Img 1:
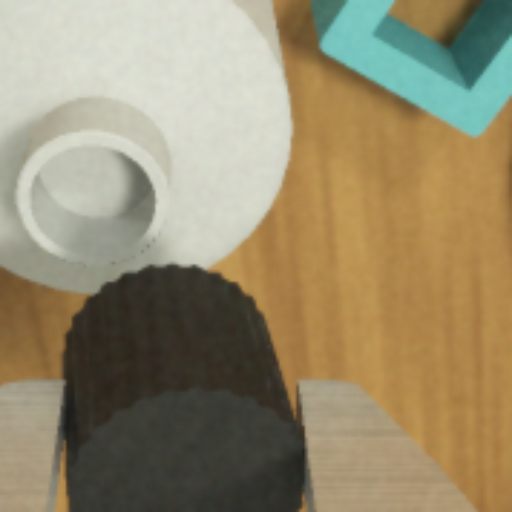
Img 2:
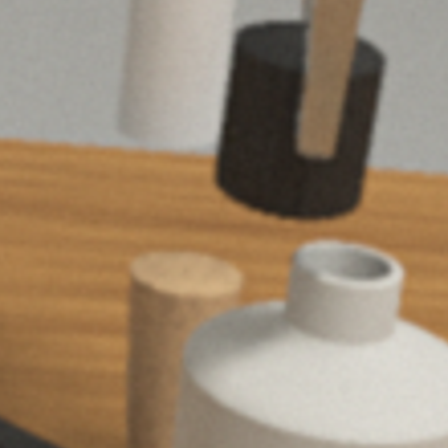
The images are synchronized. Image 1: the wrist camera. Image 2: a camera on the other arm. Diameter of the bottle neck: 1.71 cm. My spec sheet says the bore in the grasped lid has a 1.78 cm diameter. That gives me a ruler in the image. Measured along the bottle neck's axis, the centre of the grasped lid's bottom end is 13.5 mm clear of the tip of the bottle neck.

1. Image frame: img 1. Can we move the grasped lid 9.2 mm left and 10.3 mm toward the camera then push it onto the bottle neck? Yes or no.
No. Tilt the grasped lid's back end 6 degrees left and 2 degrees away from the camera, pivoting on its leading end. Then make that move, and slide it straight on.
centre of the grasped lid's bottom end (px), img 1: (167, 354)
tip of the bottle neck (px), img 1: (93, 202)
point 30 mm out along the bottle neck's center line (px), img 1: (71, 361)
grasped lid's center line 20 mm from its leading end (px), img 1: (186, 474)
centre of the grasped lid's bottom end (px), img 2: (287, 187)
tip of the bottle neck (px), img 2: (347, 262)
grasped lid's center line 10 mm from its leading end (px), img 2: (297, 124)
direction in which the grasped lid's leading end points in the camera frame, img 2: [-0.14, 0.96, 0.24]
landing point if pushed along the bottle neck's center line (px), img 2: (276, 274)
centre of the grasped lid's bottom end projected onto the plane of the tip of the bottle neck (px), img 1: (168, 286)

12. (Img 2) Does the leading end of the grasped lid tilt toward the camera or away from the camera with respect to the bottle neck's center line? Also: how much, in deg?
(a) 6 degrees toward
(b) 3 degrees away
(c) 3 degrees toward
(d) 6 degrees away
d

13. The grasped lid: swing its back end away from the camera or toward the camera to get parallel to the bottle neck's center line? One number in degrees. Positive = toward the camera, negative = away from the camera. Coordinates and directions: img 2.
-6

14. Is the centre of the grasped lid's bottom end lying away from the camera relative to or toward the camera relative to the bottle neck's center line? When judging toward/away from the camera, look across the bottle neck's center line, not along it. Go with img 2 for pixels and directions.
toward

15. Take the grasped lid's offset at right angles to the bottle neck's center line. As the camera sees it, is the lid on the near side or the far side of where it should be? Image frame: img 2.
the near side
